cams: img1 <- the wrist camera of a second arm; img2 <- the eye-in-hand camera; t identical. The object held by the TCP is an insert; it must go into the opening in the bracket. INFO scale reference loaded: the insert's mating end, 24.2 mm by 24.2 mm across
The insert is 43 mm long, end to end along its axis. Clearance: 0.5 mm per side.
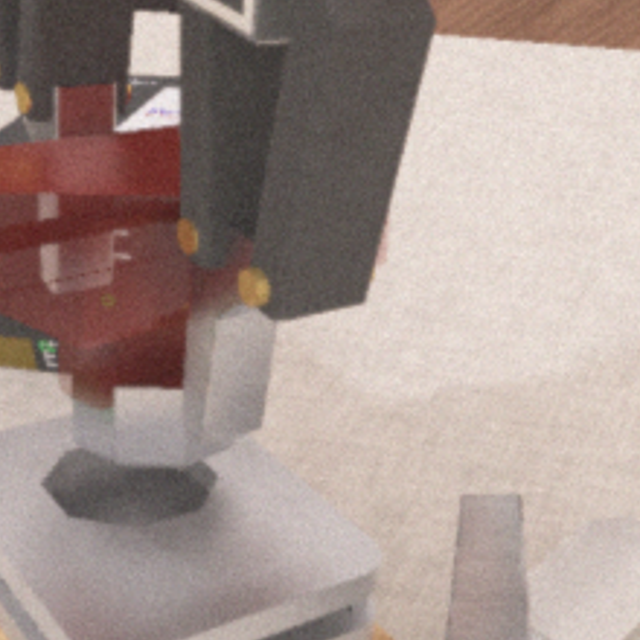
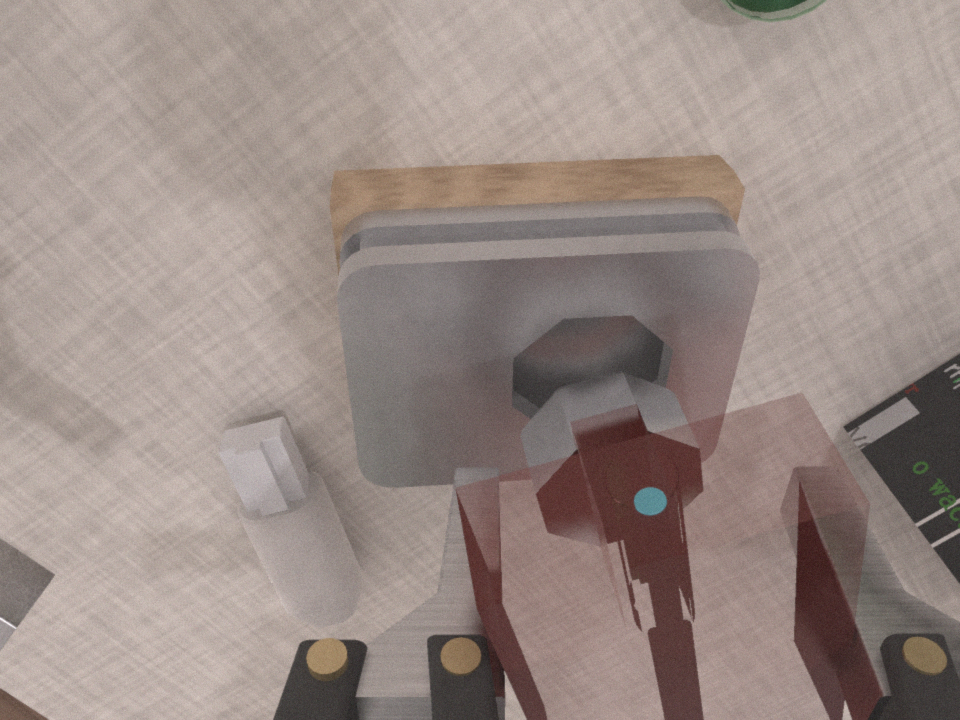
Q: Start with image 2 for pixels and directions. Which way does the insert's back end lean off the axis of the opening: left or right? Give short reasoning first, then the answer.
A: Tip at (599, 428)
30 mm back along its center line: (657, 593)
If it were straight, that would be at (640, 592)
The difference has a component of 15.6 px right
At about 7.65 px/mm, that's 15.6 / 7.65 = 2.0 mm
Its back end leans asin(2.0 / 30) = 4° that way, so its tip points left
Answer: right
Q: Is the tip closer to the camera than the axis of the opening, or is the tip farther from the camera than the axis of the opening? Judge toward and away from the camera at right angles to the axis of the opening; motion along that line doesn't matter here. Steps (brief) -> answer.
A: Image 2: tip at (599, 428), opening at (590, 378)
Image 1: tip at (157, 433), opening at (131, 479)
Let g be the gap along the axis, d the offset away from image 2's camera, and s the offset to the right in image 2
s ≈ -0.7 mm
In image 2 it looks 8.0 mm out along the axis: 0.7 g + 0.72 d = 8.0
In image 1 it looks 3.8 mm across the axis (right is positive): 0.75 d - 0.67 s = 3.8
Solving: g = 6.9 mm, d = 4.4 mm
Answer: farther
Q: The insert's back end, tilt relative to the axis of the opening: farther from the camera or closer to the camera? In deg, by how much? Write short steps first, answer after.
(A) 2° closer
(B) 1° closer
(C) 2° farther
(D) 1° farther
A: Tip at (599, 428)
30 mm back along its center line: (657, 593)
If it were straight, that would be at (640, 592)
The difference has a component of 5.2 px farther from the camera
At about 4.22 px/mm, that's 5.2 / 4.22 = 1.2 mm
Its back end leans asin(1.2 / 30) = 2° that way, so its tip points closer to the camera
Answer: C
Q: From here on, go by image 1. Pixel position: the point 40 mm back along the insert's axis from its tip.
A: (158, 183)
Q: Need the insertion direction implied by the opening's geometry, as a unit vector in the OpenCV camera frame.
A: [-0.11, 0.91, 0.41]
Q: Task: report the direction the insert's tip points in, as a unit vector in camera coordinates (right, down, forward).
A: [-0.08, 0.94, 0.34]
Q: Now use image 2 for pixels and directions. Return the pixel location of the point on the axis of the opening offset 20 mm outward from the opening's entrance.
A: (615, 473)
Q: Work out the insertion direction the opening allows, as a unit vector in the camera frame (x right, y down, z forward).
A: [-0.08, -0.65, 0.75]
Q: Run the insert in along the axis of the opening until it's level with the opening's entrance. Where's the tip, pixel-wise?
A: (591, 398)
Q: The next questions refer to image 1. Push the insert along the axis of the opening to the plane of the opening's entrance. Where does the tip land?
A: (156, 471)
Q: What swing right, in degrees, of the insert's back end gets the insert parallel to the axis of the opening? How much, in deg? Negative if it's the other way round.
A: 1
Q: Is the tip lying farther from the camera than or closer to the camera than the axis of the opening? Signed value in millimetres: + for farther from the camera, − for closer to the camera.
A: 2.5
